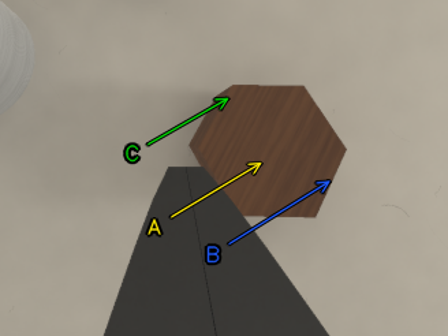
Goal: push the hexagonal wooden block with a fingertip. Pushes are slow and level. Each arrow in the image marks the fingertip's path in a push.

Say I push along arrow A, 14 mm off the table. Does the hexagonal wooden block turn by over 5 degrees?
Yes.
